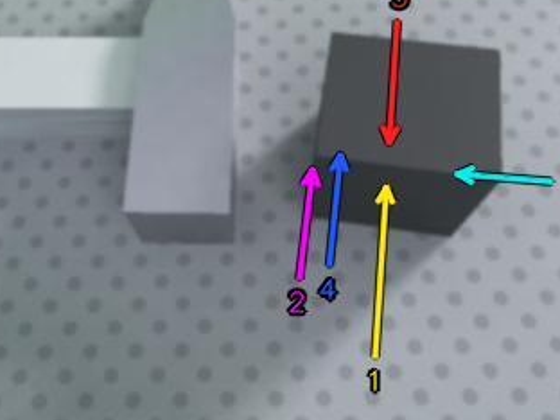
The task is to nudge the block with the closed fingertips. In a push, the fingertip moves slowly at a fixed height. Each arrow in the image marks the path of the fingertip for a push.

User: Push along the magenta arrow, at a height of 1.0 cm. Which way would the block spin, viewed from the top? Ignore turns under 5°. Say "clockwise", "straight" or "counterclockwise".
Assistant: clockwise
